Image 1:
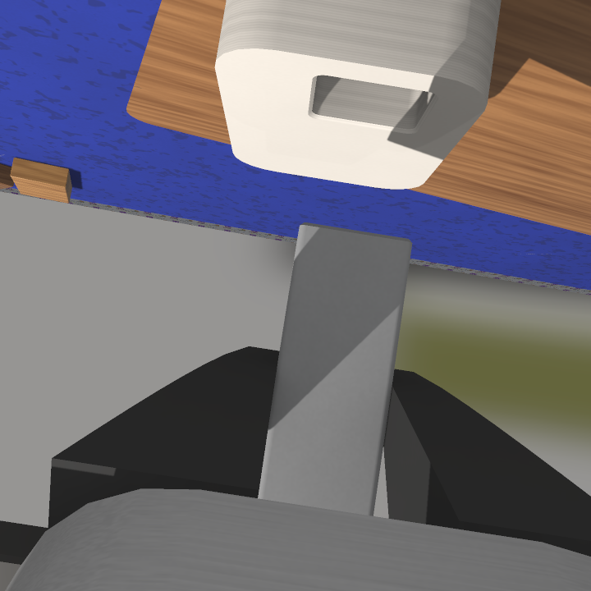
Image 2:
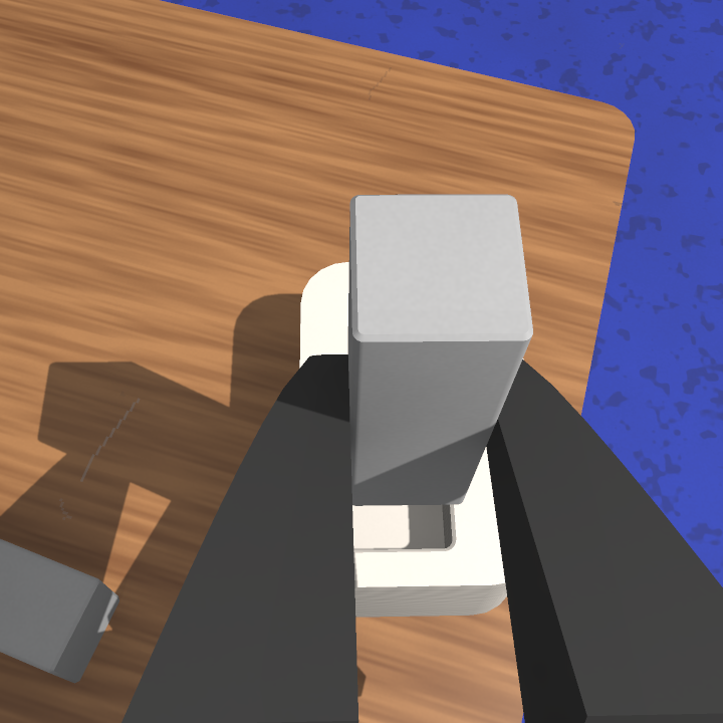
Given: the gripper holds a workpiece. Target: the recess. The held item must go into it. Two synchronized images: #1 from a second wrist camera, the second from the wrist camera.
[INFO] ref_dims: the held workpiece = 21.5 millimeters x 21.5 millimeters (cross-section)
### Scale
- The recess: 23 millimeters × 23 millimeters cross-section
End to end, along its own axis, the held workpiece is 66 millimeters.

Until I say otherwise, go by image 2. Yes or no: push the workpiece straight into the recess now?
Yes. It's lined up and straight, so slide it straight in.
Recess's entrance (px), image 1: (368, 106)
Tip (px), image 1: (351, 239)
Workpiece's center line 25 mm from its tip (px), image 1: (332, 362)
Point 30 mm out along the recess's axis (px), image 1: (347, 249)
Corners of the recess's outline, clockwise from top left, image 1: (316, 75), (436, 94), (413, 133), (311, 117)
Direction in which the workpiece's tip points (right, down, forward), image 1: [0.15, -0.98, 0.09]
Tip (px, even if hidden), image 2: (403, 451)
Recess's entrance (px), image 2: (397, 496)
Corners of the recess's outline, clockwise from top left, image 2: (344, 448), (446, 447), (453, 547), (346, 549)
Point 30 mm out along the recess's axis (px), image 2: (406, 447)
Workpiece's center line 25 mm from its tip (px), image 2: (413, 397)
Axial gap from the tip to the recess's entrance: 28 mm
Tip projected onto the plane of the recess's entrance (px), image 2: (395, 496)
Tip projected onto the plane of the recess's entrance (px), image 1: (371, 107)

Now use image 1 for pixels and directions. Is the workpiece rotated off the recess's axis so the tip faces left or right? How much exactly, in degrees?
0 deg

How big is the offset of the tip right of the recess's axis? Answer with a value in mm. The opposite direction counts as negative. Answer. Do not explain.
0
